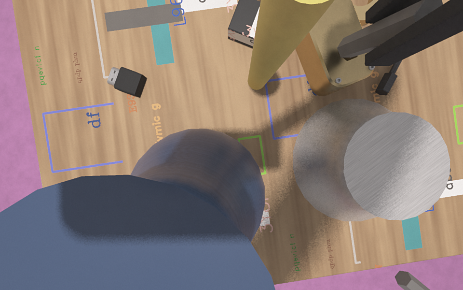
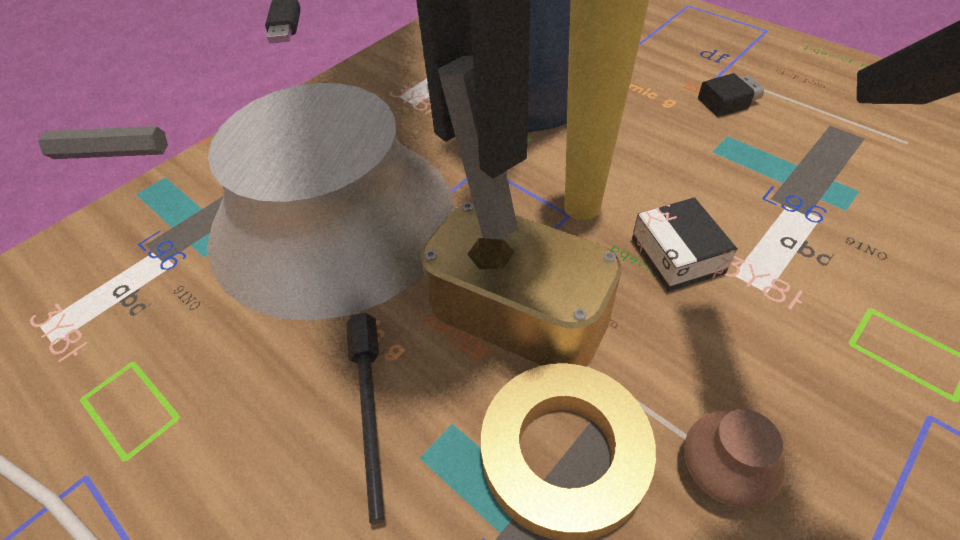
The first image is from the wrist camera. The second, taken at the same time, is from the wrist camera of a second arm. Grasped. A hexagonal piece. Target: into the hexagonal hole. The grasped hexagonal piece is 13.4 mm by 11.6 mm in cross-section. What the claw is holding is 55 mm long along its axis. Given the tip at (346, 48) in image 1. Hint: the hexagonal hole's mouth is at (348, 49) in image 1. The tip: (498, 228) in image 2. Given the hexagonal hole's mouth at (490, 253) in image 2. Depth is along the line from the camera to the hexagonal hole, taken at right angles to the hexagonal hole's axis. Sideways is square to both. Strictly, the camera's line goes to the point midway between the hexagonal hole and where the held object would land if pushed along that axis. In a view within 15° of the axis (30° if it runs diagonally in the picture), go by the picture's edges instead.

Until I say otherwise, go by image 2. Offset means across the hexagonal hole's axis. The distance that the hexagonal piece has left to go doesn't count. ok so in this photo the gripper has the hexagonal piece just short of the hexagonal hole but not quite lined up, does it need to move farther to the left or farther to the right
farther to the left
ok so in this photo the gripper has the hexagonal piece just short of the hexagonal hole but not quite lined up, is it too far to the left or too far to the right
too far to the right
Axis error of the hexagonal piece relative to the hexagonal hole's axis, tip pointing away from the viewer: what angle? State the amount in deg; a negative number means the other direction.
-10
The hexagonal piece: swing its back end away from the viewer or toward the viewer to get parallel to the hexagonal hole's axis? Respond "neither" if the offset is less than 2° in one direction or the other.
Toward
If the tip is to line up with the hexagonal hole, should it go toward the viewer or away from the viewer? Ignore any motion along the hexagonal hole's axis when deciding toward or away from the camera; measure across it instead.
Toward
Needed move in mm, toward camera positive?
4.8 mm
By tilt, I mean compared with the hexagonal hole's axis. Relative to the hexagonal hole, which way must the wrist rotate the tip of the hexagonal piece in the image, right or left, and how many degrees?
Left, 9 degrees
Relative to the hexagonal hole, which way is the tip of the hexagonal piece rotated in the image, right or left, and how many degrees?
Right, 9 degrees
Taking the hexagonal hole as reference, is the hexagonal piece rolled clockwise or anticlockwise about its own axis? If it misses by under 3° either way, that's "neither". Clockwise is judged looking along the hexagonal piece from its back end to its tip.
Clockwise
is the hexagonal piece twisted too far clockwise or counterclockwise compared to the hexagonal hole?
clockwise
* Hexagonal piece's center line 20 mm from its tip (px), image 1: (368, 39)
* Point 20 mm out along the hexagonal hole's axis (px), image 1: (369, 34)
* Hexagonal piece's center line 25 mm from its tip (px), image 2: (483, 162)
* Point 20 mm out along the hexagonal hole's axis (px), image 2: (488, 209)
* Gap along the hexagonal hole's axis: 6.6 mm
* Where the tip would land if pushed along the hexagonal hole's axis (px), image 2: (499, 241)
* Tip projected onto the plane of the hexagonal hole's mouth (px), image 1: (341, 52)
